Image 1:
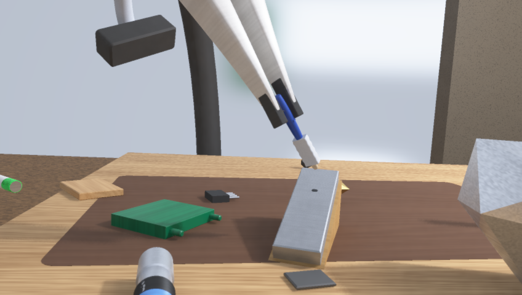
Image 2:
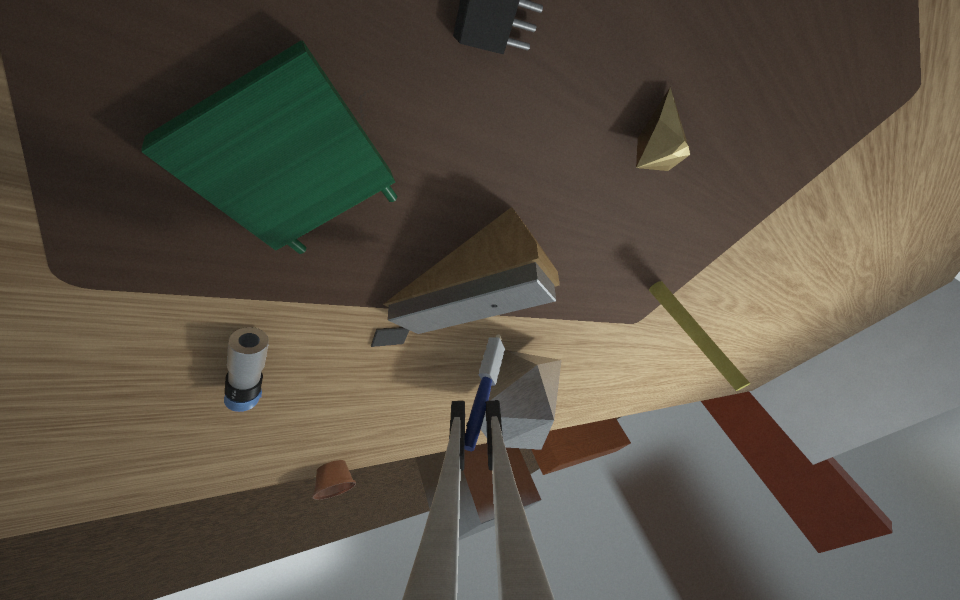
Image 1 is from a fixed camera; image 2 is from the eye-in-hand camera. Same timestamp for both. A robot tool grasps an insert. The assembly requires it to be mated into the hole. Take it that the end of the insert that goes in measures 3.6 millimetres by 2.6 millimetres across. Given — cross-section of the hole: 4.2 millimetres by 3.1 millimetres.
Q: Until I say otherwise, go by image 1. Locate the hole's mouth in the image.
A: [314, 190]
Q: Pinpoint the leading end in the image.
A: [316, 168]
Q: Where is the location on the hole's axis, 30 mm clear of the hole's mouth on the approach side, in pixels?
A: [314, 149]
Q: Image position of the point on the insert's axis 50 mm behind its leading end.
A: [280, 102]
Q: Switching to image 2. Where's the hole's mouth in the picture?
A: [494, 306]
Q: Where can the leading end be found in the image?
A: [498, 336]
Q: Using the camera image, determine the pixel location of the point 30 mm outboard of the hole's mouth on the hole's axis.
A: [497, 365]
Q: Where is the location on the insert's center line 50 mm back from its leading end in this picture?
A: [471, 436]
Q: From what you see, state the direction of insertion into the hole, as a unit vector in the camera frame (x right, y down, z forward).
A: [-0.04, -0.91, 0.42]
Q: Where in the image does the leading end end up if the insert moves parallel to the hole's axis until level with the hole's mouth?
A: [497, 305]
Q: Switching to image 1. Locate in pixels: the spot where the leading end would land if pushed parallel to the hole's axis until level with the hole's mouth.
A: [315, 189]
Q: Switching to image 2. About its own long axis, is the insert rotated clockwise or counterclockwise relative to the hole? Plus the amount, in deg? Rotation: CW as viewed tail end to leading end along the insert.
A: Can't tell exactly from this view: probably between 39 deg clockwise and 8 deg counterclockwise. I'd look again from closer, or from another side.
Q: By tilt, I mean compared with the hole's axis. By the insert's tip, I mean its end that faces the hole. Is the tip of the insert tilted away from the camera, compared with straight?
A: Yes
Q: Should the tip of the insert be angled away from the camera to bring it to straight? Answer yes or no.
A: no
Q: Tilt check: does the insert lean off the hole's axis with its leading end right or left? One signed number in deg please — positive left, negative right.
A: -15
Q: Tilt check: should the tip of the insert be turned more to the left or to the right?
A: left
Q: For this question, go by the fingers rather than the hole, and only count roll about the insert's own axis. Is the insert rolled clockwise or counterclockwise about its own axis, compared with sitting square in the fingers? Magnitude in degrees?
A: Unclear from this view: somewhere between 4 deg counterclockwise and 51 deg counterclockwise. I'd look again from closer, or from another side.
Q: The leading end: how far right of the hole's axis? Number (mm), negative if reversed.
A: 1.5
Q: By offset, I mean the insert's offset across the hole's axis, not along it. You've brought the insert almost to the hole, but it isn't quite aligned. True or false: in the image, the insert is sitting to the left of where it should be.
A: False
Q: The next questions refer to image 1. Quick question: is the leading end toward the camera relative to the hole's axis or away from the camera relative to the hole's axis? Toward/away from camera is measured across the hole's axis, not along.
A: away
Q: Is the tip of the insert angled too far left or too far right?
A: Too far right
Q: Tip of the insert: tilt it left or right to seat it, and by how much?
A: Left by 25°
